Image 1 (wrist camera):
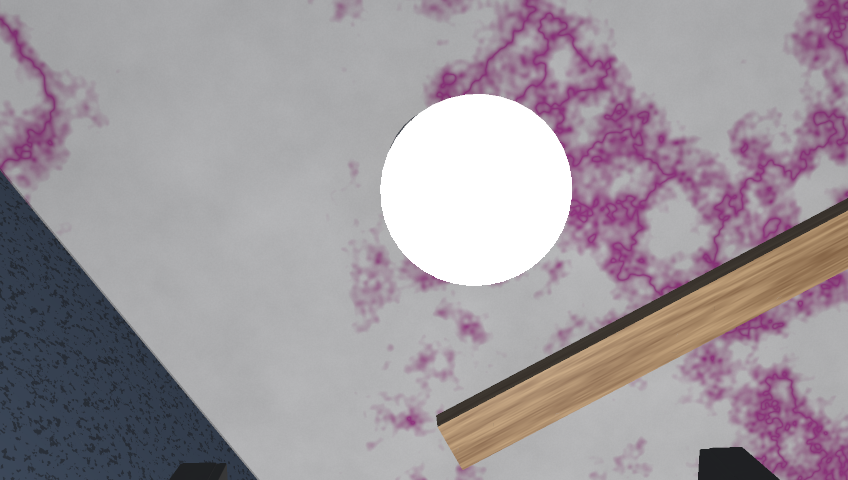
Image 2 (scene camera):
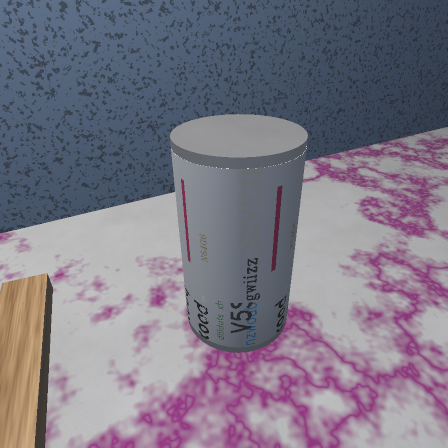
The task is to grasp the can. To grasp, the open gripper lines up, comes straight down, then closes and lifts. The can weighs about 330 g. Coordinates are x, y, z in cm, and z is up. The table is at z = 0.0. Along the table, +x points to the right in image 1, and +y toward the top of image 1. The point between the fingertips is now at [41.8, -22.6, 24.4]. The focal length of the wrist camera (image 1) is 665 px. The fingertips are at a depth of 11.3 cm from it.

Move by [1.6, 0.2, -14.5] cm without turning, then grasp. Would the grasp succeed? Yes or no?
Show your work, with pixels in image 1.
Open fingertips: [365, 278] and [572, 274]
Their height above the table: 9.9 cm
Way in: clear.
The fingers overlap it by 2.3 cm from their tips.
They meet a corner or a slope.
That's too steep for friction to hold.
Answer: No

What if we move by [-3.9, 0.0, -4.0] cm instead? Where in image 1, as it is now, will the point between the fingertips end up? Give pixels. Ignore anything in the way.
[275, 391]

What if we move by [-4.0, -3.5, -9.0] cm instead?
[306, 433]

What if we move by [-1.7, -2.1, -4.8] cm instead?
[377, 457]
